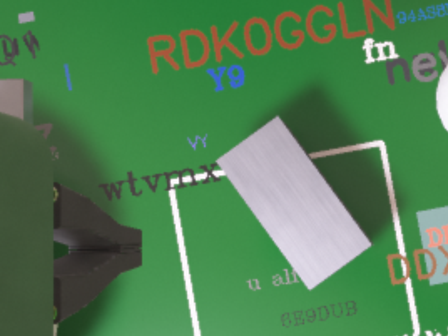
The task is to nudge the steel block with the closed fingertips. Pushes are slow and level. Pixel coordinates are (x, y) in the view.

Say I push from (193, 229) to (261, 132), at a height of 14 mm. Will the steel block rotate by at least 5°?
Yes
